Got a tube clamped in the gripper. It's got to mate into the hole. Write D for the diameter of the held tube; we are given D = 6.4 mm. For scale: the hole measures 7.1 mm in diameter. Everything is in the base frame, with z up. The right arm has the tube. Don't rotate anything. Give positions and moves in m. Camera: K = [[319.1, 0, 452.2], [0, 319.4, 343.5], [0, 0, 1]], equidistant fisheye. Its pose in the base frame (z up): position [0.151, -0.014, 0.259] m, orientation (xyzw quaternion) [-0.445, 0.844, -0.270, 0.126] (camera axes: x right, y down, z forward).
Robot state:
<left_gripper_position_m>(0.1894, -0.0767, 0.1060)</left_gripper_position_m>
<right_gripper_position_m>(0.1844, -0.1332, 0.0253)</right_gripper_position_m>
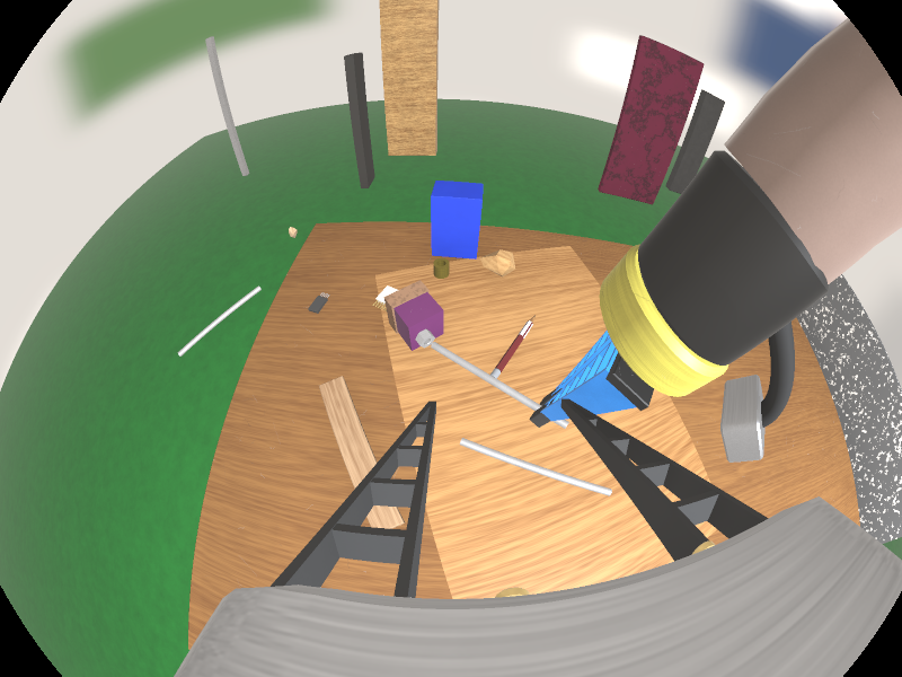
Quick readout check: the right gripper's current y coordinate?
-0.1332 m
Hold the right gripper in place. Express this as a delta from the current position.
(0.0000, 0.0000, 0.0000)
